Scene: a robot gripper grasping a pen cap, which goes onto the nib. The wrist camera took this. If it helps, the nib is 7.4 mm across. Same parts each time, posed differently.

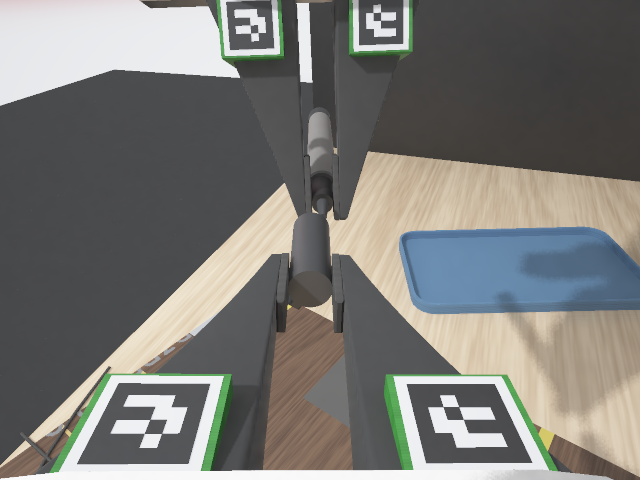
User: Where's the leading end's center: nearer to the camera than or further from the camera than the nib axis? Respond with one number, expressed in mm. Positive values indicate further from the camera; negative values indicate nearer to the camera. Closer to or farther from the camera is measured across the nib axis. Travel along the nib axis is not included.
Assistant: +0.6

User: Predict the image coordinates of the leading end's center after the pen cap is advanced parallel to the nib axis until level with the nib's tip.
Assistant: [311, 219]

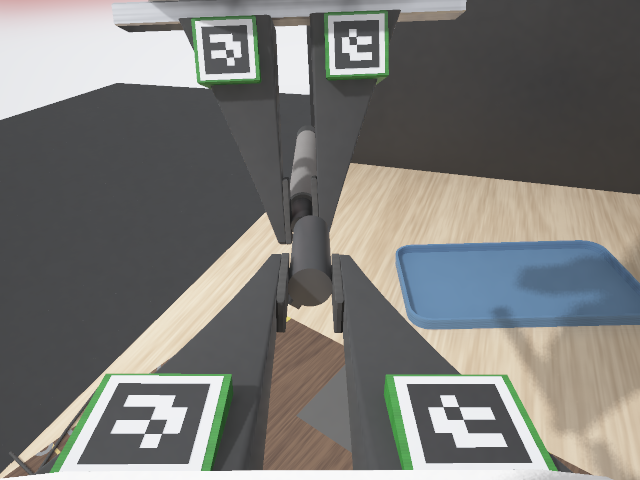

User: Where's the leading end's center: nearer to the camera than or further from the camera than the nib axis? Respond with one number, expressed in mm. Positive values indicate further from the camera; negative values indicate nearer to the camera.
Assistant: -3.9

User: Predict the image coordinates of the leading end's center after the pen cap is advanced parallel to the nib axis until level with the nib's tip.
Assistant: [311, 229]

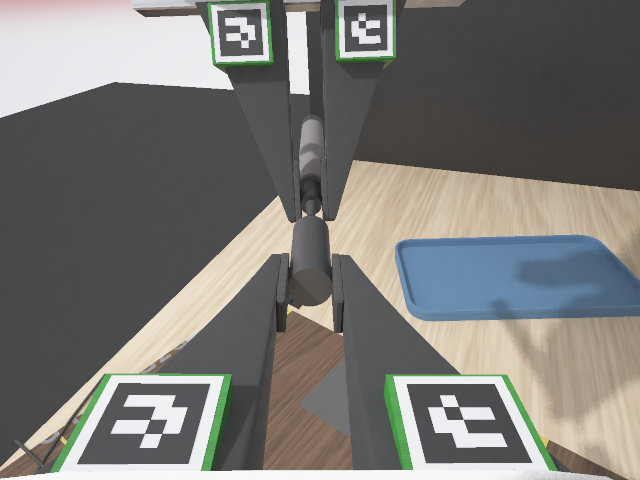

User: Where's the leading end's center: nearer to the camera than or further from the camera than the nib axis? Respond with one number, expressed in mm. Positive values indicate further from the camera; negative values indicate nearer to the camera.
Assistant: 0.0

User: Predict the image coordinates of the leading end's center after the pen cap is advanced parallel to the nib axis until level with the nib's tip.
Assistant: [311, 217]

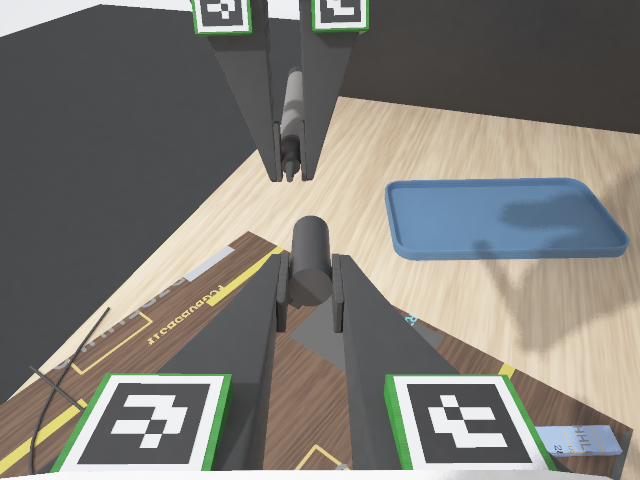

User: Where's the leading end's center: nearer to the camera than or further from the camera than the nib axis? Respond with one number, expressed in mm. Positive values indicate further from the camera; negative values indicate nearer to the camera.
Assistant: +1.3

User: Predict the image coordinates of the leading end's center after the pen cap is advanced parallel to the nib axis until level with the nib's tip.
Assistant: [311, 184]

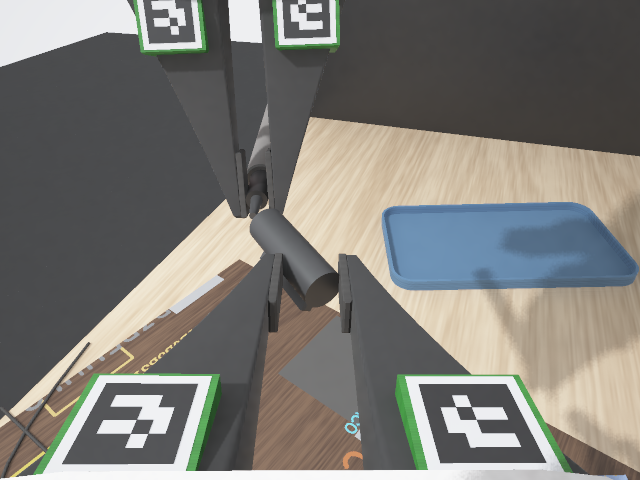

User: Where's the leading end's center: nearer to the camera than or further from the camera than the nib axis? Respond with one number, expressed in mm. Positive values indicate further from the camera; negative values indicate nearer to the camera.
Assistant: -2.8

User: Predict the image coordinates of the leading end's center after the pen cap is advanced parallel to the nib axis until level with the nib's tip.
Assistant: [268, 210]

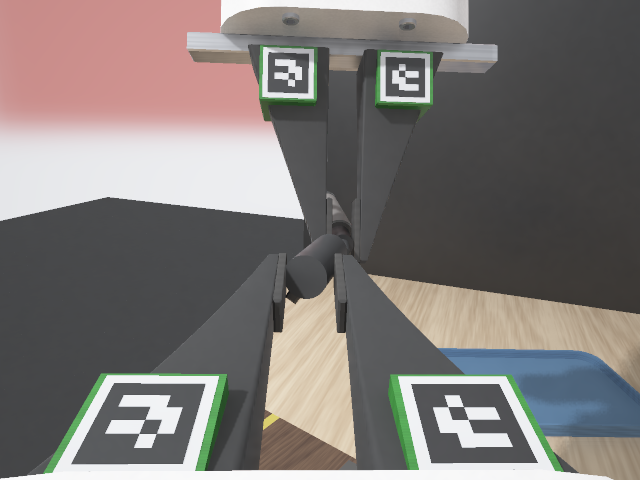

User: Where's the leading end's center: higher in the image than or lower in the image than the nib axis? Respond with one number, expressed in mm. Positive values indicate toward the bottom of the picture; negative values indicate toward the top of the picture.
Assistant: -0.7

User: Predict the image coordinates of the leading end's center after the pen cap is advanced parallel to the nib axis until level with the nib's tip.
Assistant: [329, 250]

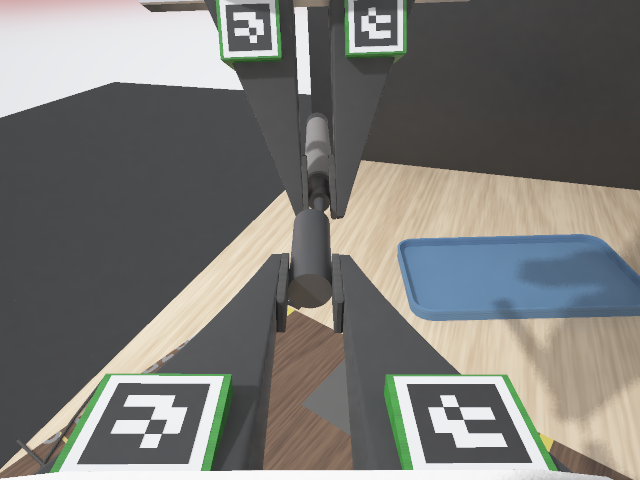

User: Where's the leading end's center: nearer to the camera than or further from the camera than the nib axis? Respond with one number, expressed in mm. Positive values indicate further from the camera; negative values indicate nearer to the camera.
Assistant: -0.9

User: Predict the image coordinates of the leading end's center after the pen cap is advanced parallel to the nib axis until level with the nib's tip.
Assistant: [311, 212]

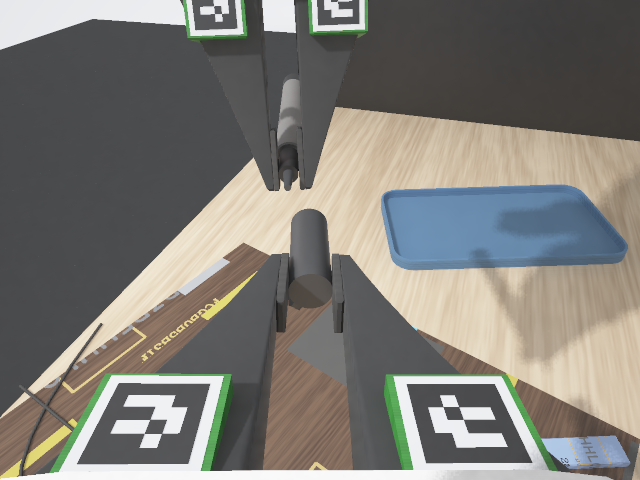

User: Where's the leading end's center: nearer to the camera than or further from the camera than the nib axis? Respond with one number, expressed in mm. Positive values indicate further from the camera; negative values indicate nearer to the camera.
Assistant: +0.2

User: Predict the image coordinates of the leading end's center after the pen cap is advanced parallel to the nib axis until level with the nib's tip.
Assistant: [308, 188]
